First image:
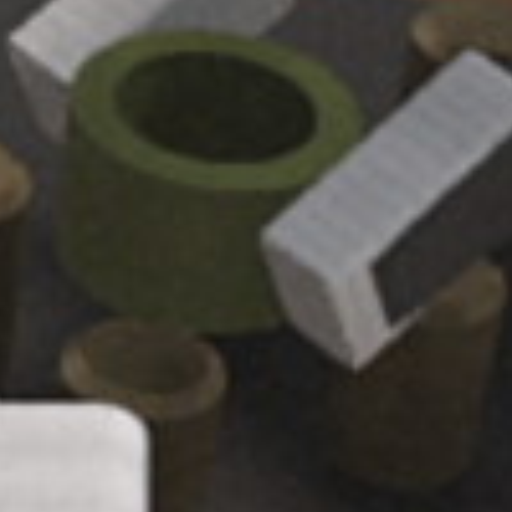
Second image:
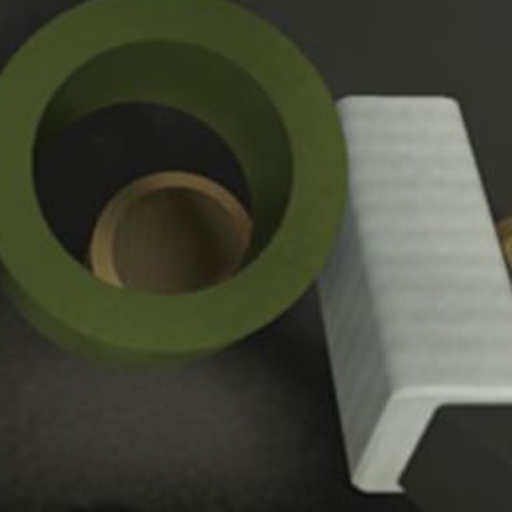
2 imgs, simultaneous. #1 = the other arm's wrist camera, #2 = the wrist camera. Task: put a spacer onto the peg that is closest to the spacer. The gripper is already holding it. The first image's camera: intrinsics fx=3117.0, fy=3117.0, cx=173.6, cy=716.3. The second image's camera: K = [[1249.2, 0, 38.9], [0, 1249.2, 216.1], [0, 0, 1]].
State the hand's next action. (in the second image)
Move the spacer 6 mm right. Then guide it straight on.
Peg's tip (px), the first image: (145, 355)
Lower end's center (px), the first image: (194, 250)
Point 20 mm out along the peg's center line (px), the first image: (167, 203)
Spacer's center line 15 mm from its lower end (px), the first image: (212, 129)
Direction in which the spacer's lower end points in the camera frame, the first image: [-0.12, 0.73, 0.68]
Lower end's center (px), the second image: (140, 209)
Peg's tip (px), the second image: (177, 250)
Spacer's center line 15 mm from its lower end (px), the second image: (158, 172)
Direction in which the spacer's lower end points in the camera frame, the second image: [-0.02, 0.20, 0.98]
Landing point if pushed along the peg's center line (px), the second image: (124, 243)
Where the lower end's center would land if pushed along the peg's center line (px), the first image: (174, 384)
